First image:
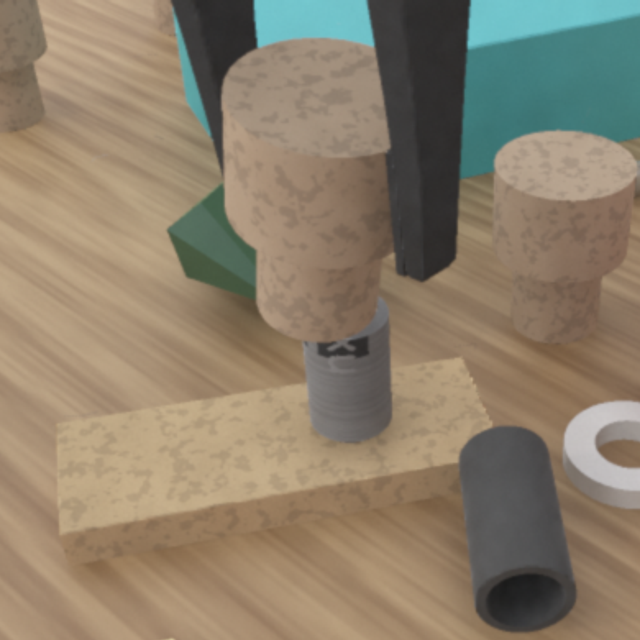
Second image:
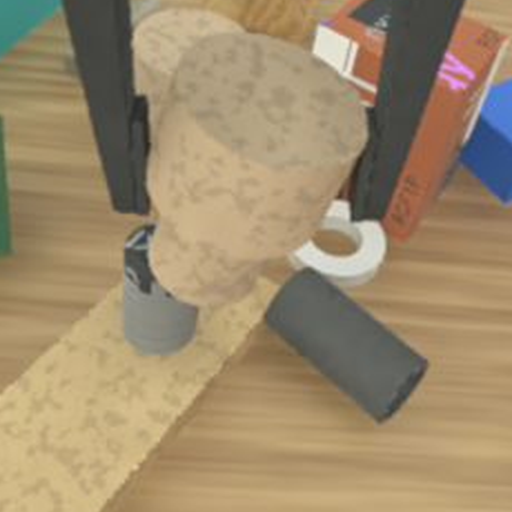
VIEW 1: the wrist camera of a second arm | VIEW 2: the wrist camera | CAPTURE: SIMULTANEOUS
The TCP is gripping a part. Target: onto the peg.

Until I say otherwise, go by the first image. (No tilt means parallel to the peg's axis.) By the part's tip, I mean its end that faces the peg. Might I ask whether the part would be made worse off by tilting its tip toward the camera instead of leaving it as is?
No
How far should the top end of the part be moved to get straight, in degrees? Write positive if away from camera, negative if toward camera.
+8°
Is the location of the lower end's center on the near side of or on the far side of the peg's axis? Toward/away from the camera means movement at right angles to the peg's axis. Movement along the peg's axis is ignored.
Near side
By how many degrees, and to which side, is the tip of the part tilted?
6° to the left
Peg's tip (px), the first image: [344, 305]
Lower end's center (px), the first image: [317, 301]
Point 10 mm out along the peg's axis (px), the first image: [341, 264]
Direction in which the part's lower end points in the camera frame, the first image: [-0.12, 0.66, 0.74]
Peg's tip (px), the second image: [166, 244]
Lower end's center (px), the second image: [204, 261]
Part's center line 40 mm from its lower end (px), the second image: [265, 118]
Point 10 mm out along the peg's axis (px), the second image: [168, 214]
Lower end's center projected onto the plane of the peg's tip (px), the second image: [199, 298]
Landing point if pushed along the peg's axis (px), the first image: [321, 352]
